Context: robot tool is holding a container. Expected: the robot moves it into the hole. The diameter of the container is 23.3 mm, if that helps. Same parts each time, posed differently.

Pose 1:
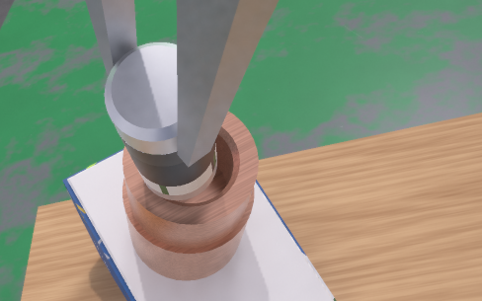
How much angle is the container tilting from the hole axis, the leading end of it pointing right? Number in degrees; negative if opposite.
7

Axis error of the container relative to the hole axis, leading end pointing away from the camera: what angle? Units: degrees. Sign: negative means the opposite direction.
7

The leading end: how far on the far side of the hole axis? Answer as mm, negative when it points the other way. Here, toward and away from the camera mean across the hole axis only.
-3.6
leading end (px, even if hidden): (179, 165)

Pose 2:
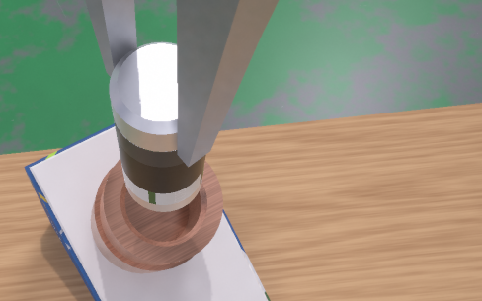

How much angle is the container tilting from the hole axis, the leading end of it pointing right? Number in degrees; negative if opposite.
10

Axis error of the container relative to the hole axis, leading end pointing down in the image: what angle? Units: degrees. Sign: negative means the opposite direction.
14

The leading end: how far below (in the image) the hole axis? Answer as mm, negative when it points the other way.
-3.2
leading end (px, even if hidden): (163, 178)

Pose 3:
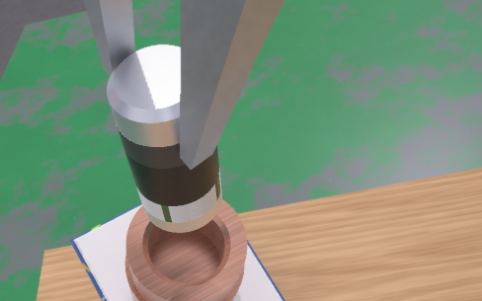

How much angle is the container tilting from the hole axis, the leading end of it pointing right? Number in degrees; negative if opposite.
9

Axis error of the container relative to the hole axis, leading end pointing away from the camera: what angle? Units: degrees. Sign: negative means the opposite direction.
-12

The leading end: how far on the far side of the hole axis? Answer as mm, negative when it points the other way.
2.5
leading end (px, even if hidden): (183, 202)

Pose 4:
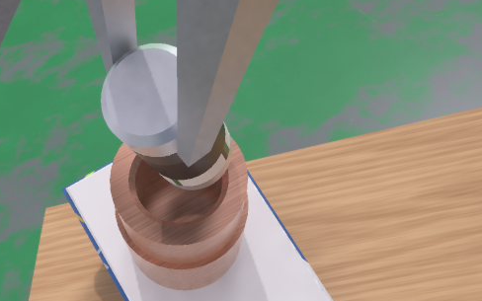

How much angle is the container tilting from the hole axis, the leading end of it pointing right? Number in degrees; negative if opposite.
12

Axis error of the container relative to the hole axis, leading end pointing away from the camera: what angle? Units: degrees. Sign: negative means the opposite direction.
8

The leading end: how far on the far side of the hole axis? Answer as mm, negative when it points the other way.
6.3
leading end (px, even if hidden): (195, 153)

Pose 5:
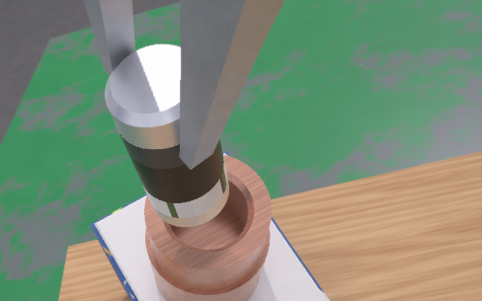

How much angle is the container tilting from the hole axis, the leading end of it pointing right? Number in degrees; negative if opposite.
9

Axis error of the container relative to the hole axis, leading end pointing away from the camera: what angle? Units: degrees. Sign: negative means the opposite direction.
-6

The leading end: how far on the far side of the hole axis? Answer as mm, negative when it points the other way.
-4.3
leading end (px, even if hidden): (190, 195)
